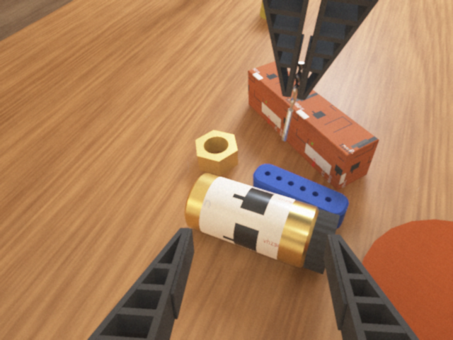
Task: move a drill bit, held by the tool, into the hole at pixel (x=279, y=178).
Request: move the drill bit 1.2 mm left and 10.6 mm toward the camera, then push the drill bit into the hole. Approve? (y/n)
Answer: No. Tilt the drill bit's top 5 degrees left and 6 degrees away from the camera, pivoting on its bottom. Then make that move, and push it straight in.
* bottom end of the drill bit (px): (284, 139)
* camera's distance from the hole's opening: 24.7 cm
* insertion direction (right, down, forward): [0.05, 0.69, 0.73]
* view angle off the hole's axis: 41 degrees
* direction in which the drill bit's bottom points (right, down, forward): [-0.02, 0.60, 0.80]
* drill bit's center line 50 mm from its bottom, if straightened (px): (289, 75)
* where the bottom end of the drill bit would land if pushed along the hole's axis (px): (281, 167)
